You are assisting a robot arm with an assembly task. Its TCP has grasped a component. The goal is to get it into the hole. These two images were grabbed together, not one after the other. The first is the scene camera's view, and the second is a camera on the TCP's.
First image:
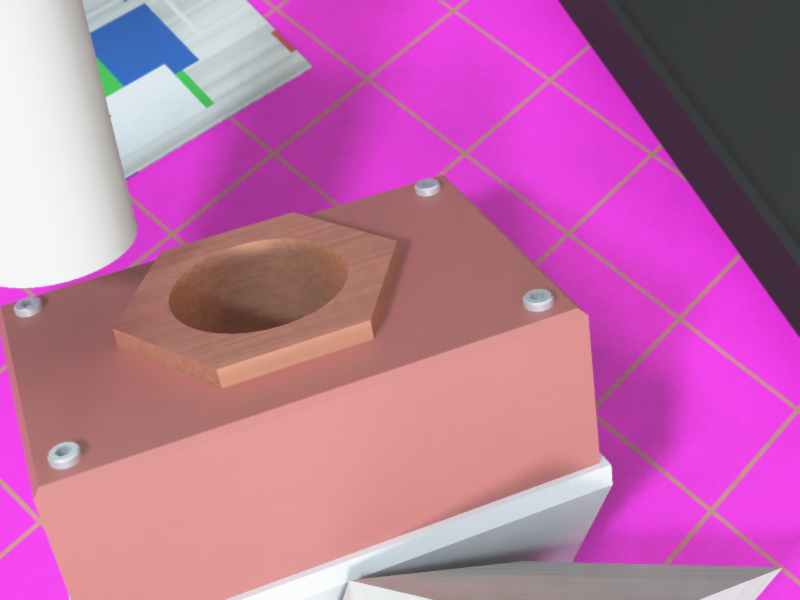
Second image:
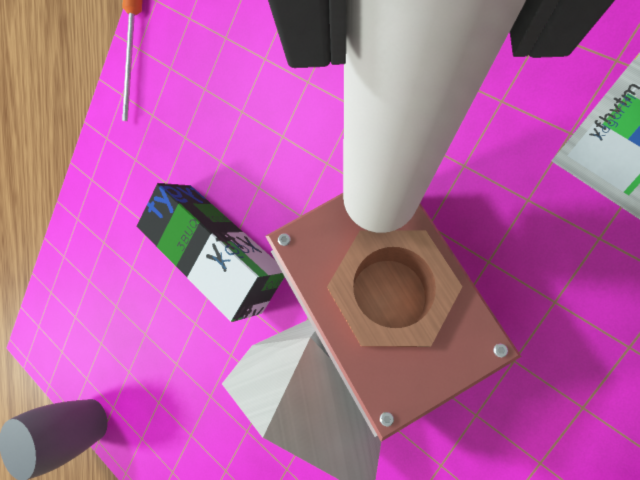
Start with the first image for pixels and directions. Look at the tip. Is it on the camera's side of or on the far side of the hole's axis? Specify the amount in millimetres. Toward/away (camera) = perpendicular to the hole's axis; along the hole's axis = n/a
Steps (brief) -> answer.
Tip at [54, 244], hole at [258, 283]
Gap along the axis ≈ 11.5 mm
Pushed straight in, it lands at [74, 305]
Its miss has a component of 25.8 px away from the camera
Scale that way ≈ 2.96 px/mm
Offset = 25.8 / 2.96 = 8.7 mm
Answer: 8.7 mm to the far side

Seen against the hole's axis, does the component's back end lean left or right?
right

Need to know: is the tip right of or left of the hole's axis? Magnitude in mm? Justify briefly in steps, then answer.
Tip at [54, 244], hole at [258, 283]
Gap along the axis ≈ 11.5 mm
Pushed straight in, it lands at [74, 305]
Its miss has a component of 183.3 px left
Scale that way ≈ 6.3 px/mm
Offset = 183.3 / 6.3 = 29.1 mm
Answer: 29.1 mm left

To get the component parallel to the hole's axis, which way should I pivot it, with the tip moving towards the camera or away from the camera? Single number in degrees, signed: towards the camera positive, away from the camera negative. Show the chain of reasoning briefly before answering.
If it were straight, the component would be seen about 65° from end-on
It's seen about 64° from end-on
Its back end leans 65 - 64 = 1° towards the camera, so its tip points away from the camera
Answer: 1
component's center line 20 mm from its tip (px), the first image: [22, 128]
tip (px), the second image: [380, 196]
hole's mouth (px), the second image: [394, 286]
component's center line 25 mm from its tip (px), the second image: [386, 172]
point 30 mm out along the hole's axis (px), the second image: [404, 270]
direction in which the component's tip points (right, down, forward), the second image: [0.05, 0.21, 0.98]
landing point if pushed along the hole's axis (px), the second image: [378, 206]

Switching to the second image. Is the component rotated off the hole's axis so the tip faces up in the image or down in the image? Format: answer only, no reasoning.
up

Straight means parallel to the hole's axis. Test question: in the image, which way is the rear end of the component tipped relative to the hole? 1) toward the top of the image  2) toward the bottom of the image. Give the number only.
2
